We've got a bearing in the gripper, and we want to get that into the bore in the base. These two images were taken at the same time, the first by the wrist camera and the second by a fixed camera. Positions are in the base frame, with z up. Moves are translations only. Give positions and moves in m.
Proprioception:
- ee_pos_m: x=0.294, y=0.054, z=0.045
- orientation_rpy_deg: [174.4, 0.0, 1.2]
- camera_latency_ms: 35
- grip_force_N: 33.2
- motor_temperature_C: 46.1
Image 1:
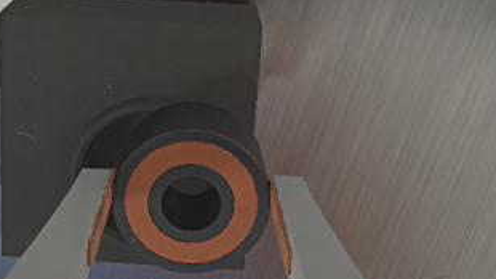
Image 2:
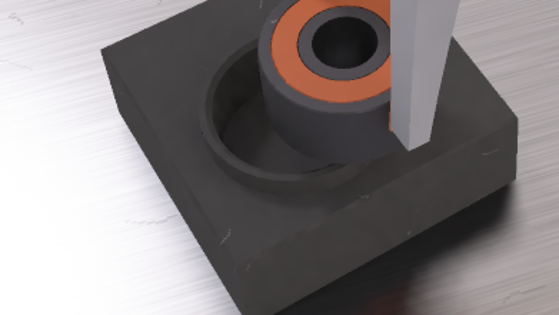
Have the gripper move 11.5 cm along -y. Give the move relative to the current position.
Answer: x=0.000, y=-0.115, z=0.000

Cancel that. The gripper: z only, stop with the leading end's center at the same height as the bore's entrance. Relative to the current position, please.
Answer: x=0.000, y=0.000, z=-0.008
